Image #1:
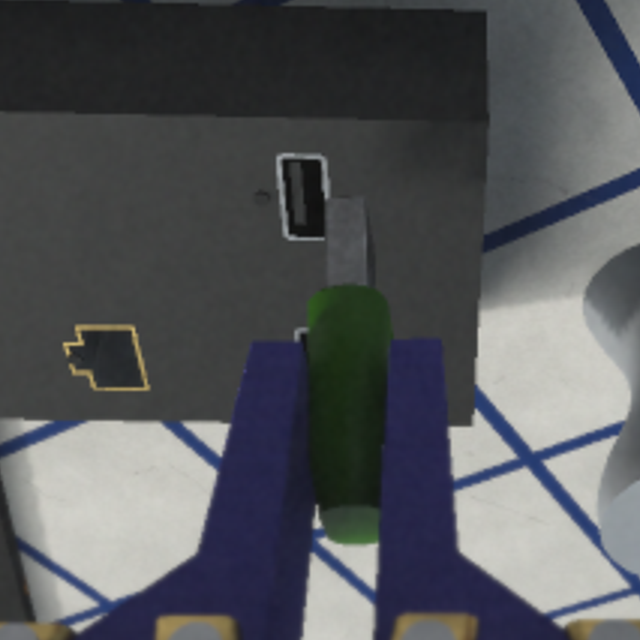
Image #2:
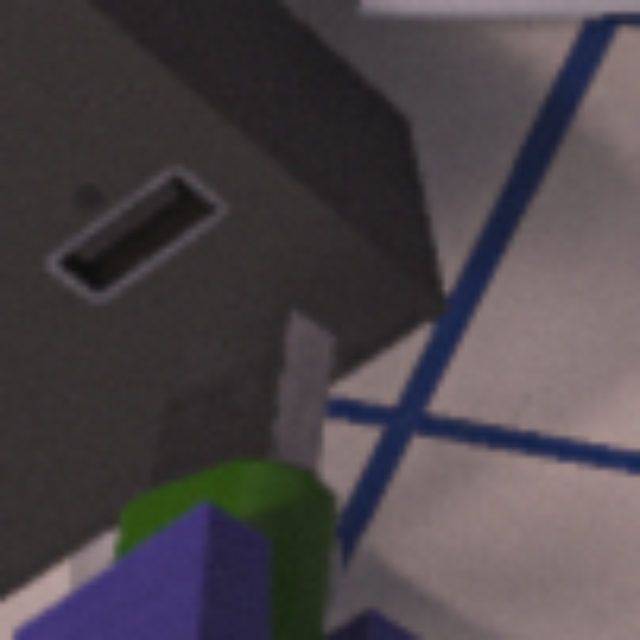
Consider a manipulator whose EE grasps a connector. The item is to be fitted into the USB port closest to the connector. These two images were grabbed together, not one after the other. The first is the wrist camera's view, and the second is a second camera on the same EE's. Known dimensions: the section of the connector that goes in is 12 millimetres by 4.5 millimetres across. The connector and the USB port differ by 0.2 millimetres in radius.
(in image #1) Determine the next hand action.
Tilt the connector's back end 6° left and 17° to the near side, pivoting on its tip. Twist it 3° clockwise, as seen from its back end. Move the connector 5.7 mm left and 5.7 mm to the far side. Then slide it straight in.
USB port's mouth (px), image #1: [304, 198]
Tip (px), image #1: [350, 224]
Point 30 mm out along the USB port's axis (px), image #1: [281, 381]
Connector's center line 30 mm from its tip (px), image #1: [354, 473]
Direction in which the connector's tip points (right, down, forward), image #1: [-0.05, -0.91, 0.41]
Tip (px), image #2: [252, 346]
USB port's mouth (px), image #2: [136, 236]
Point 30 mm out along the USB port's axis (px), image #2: [145, 562]
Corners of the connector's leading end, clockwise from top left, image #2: [171, 356], [291, 305], [337, 336], [216, 384]
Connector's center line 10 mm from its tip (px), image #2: [233, 475]
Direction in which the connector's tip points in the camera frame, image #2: [0.15, -0.75, 0.64]
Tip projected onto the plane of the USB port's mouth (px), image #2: [243, 248]
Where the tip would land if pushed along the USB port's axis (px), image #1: [355, 167]
